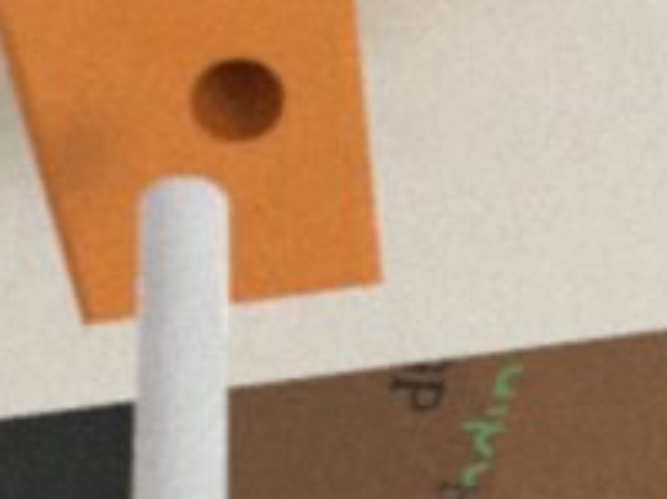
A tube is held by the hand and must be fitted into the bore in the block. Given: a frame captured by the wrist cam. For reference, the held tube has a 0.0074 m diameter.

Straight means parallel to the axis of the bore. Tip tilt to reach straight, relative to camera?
16.2° away from the camera.
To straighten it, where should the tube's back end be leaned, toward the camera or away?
It should be leaned toward the camera.
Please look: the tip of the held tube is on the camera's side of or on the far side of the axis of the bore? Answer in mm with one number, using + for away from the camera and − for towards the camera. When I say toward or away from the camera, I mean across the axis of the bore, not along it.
0
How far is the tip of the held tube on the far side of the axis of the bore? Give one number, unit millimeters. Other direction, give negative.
0
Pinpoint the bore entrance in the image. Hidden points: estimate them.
(237, 101)
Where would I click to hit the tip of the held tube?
(183, 204)
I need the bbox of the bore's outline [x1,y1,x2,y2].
[189, 57, 285, 142]
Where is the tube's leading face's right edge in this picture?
(227, 204)
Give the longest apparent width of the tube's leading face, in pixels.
87 px
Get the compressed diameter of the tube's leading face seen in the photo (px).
54 px
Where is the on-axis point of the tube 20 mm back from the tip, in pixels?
(181, 418)
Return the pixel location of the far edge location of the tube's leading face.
(185, 231)
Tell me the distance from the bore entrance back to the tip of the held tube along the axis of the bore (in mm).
13 mm
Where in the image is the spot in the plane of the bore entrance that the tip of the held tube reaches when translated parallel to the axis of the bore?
(183, 106)
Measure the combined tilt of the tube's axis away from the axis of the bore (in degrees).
16.3 deg
